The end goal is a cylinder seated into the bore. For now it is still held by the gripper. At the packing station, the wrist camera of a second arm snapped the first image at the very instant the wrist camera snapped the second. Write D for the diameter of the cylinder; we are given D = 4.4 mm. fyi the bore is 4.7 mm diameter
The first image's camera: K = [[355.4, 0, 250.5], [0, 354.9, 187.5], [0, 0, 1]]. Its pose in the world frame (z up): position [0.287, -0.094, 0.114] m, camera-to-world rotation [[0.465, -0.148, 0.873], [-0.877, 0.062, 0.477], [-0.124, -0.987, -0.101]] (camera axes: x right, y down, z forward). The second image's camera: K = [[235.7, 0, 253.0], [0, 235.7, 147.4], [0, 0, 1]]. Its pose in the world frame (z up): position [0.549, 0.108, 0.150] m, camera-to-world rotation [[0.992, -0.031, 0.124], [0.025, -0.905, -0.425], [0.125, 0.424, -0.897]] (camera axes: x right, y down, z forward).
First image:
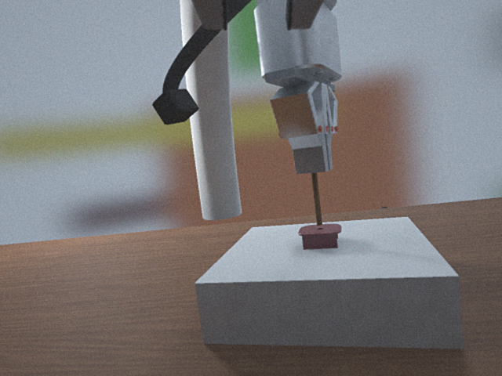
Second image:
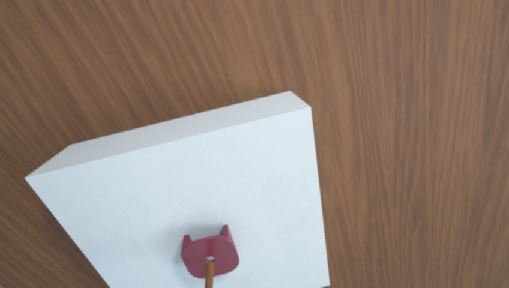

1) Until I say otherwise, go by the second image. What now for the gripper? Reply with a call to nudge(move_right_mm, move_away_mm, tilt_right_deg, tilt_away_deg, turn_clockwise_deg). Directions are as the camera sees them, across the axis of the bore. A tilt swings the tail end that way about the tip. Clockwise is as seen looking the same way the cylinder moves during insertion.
nudge(0.2, 0.0, 0, 0, 0)
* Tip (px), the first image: (319, 224)
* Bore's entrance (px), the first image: (320, 228)
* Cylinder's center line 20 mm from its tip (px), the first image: (316, 198)
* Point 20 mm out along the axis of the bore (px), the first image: (317, 202)
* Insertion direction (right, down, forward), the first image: [0.12, 0.99, 0.10]
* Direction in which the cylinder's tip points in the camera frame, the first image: [0.13, 0.99, 0.10]
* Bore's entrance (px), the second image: (210, 259)
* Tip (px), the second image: (210, 264)
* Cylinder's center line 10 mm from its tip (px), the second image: (209, 280)
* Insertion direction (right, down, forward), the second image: [-0.13, -0.42, 0.90]
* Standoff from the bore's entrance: 3.1 mm
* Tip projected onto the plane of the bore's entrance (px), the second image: (210, 259)
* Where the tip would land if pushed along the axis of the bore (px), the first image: (320, 228)
